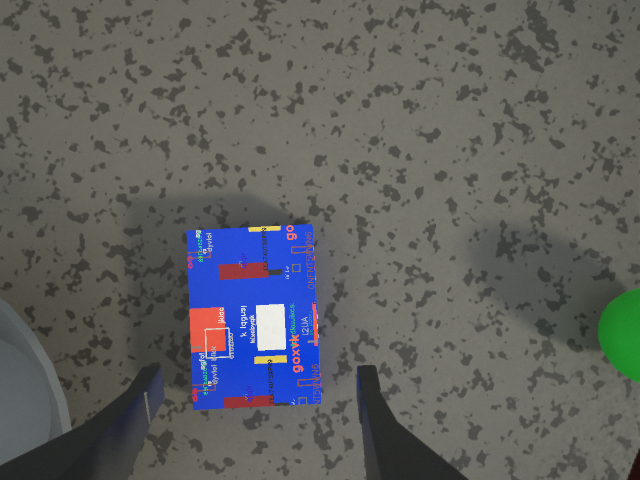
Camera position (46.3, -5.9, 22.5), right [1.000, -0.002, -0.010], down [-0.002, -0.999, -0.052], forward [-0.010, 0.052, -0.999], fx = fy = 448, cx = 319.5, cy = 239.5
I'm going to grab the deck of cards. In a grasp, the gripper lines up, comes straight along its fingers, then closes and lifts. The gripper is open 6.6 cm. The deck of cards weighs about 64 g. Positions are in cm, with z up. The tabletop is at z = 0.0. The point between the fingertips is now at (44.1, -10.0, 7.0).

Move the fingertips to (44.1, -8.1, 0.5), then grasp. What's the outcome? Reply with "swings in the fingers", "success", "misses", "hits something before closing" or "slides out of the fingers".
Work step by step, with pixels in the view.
Open fingertips: (210, 308) and (345, 307)
Their height above the table: 0.5 cm
Way in: a finger hits the deck of cards at (192, 334).
Answer: hits something before closing
